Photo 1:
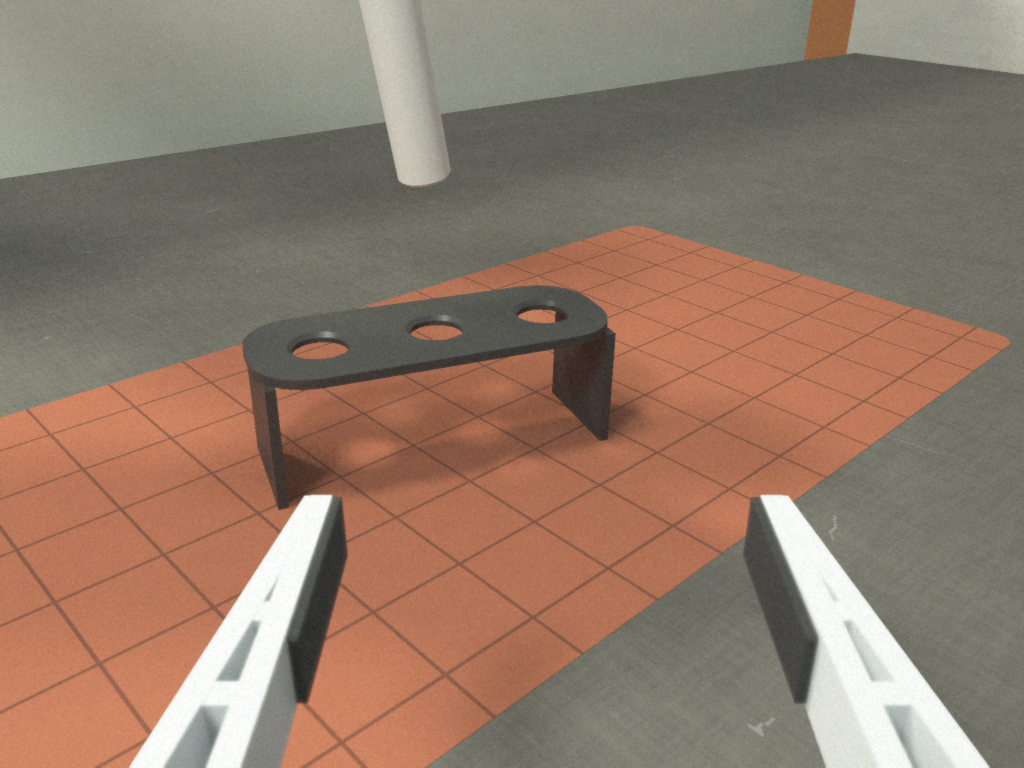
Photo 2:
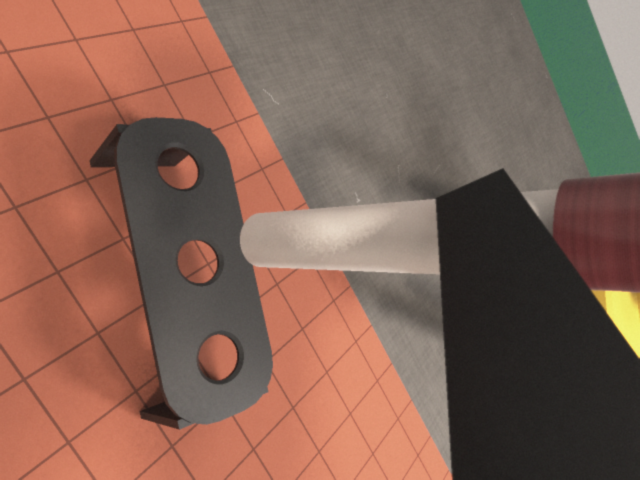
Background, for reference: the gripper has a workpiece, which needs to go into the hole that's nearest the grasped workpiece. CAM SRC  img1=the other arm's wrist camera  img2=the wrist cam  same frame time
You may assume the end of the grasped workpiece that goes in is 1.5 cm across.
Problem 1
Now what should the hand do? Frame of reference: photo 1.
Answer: Tilt the workpiece's back end 9 degrees right and 10 degrees to the far side, pivoting on its leading end. Move the workpiece 2 mm right and 3 mm to the near side. Then slide it straight in.
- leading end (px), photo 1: (424, 176)
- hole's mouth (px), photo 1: (436, 327)
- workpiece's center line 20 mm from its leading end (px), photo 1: (411, 108)
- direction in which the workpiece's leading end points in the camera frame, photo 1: [0.12, 0.79, 0.60]
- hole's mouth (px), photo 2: (200, 260)
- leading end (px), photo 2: (259, 240)
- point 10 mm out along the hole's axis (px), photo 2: (213, 255)
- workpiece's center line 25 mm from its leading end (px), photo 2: (326, 238)
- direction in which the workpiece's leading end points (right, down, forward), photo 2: [-0.74, 0.01, 0.67]
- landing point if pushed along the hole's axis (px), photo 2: (191, 265)
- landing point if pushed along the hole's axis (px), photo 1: (428, 322)

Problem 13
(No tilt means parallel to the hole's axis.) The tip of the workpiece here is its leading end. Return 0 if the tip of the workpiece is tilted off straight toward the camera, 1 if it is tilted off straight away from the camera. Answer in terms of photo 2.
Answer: 0

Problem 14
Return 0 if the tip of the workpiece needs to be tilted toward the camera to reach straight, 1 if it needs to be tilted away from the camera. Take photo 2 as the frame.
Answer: 1

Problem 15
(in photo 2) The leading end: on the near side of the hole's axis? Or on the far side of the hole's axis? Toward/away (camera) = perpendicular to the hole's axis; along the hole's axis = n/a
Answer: near side
